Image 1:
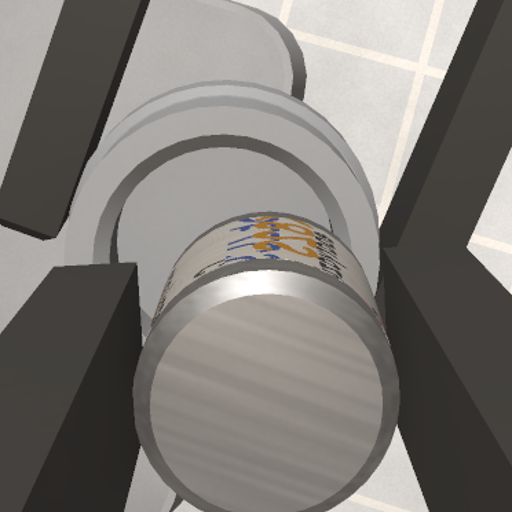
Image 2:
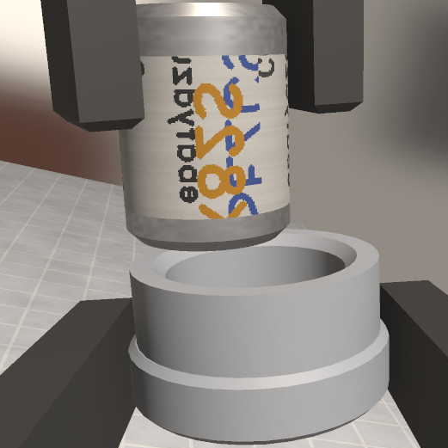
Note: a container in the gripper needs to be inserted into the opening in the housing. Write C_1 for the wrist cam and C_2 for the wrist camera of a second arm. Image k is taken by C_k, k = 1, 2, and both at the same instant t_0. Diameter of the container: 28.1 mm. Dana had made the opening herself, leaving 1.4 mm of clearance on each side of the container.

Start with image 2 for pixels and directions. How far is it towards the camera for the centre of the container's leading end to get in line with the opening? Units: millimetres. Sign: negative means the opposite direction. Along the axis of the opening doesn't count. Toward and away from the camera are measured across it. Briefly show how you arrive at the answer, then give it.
Image 2: leading end at [210, 233], opening at [255, 257]
Image 1: leading end at [268, 312], opening at [223, 262]
Let g be the gap along the axis, d the offset away from image 2's camera, and s the offset to the right in image 2
s ≈ -7.5 mm
In image 2 it looks 4.5 mm out along the axis: 0.97 g + 0.26 d + 0.01 s = 4.5
In image 1 it looks 6.2 mm out along the axis: 0.23 g + 0.94 d - 0.25 s = 6.2
Solving: g = 3.7 mm, d = 3.7 mm
Answer: 3.7
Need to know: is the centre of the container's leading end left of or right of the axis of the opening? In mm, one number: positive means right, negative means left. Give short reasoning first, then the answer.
Leading end at [210, 233], opening at [255, 257]
Gap along the axis ≈ 3.7 mm
Pushed straight in, it lands at [211, 254]
Its miss has a component of 43.7 px left
Scale that way ≈ 5.79 px/mm
Offset = 43.7 / 5.79 = 7.5 mm
Answer: -7.5
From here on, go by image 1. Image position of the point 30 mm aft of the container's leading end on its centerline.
[267, 383]
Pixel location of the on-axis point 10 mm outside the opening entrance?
[222, 280]
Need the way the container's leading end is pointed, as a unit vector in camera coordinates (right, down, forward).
[-0.07, -0.17, 0.98]
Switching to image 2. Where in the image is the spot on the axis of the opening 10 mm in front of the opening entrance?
[252, 199]
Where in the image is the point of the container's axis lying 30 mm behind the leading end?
[201, 55]
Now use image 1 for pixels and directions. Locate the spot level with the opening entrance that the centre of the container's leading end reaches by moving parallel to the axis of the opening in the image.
[267, 304]
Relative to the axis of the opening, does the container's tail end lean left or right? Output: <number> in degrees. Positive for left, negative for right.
1
